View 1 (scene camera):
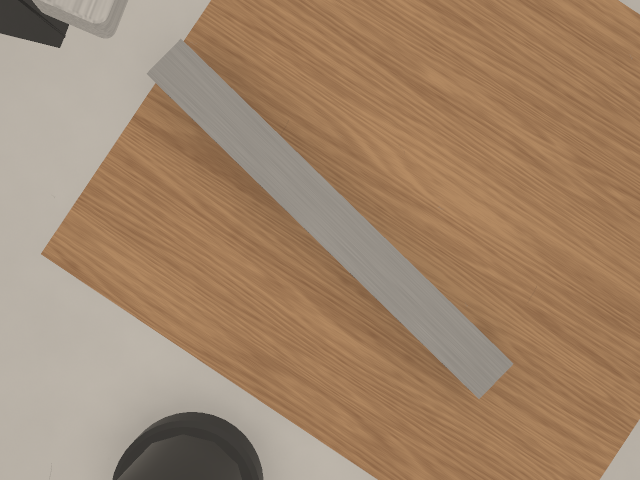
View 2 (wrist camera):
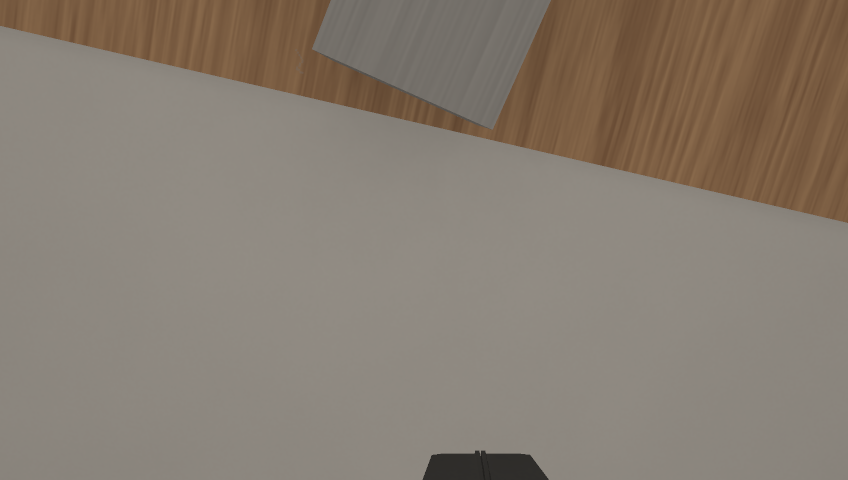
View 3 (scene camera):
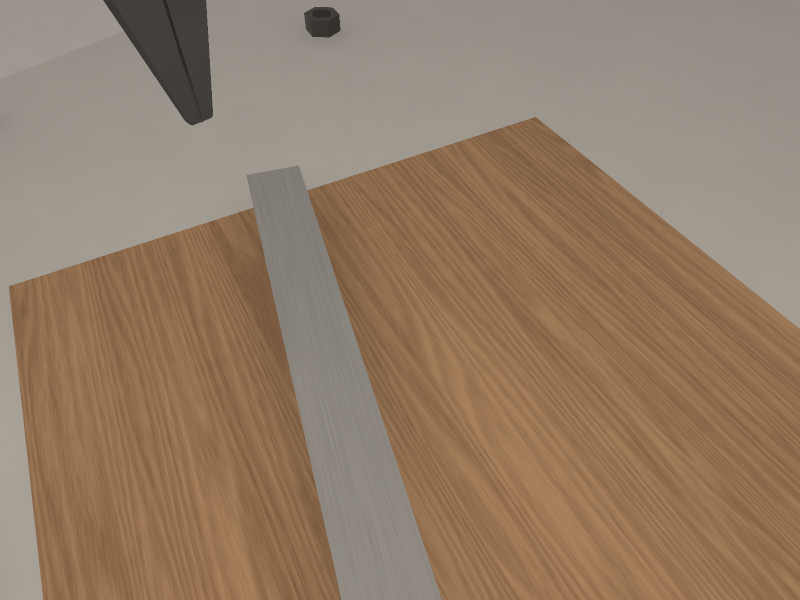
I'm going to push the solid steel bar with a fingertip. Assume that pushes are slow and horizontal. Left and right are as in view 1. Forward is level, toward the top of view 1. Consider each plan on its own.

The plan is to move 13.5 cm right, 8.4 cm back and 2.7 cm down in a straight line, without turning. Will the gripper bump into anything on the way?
Yes.

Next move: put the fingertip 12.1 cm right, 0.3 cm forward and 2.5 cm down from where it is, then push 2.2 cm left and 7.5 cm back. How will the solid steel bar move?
It slides, and turns counterclockwise by about 15° (seen from above).

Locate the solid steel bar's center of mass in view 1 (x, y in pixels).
(329, 219)

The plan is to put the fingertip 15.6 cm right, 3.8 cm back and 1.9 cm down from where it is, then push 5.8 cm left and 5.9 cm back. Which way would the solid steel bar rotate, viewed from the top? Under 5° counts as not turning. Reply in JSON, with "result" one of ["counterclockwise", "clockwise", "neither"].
{"result": "counterclockwise"}

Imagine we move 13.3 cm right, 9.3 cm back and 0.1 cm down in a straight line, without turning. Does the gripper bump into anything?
No.
